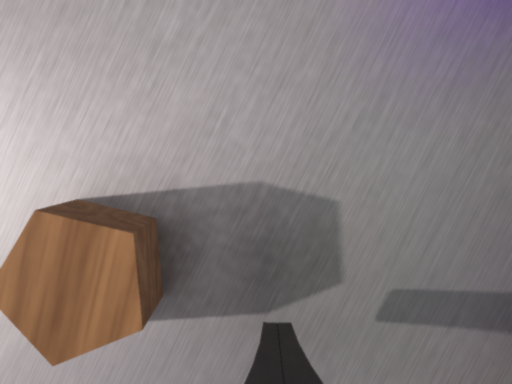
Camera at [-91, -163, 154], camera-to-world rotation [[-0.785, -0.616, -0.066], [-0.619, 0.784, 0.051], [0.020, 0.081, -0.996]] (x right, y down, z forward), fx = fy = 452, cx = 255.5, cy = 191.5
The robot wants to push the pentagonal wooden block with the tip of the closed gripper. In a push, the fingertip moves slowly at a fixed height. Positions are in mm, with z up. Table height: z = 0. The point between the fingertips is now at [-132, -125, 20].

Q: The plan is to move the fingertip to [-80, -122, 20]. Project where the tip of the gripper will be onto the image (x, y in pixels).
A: [132, 239]

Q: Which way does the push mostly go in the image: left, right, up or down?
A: left

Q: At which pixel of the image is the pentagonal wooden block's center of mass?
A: [89, 272]

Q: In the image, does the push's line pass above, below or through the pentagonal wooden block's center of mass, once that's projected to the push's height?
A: Above it

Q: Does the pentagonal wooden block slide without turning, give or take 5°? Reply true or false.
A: false

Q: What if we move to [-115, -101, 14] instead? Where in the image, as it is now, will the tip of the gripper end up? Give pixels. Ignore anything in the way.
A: [186, 355]

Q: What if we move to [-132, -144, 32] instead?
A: [322, 298]
